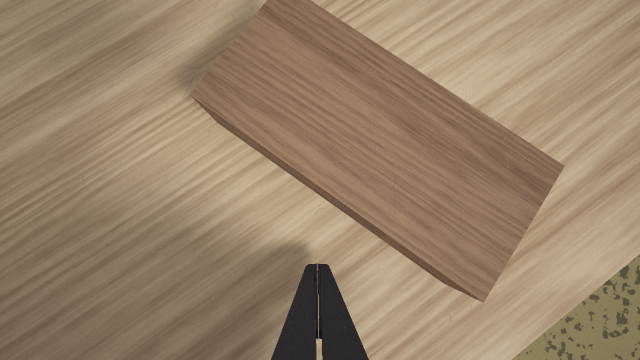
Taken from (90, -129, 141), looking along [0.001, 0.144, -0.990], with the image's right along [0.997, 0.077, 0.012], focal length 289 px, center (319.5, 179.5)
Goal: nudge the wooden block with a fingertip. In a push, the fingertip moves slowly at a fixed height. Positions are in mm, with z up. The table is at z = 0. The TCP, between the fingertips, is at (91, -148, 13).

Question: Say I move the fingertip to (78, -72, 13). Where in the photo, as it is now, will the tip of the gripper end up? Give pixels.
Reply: (302, 96)

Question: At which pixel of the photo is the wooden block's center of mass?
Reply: (367, 141)

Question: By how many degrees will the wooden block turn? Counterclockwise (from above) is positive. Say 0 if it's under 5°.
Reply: -26
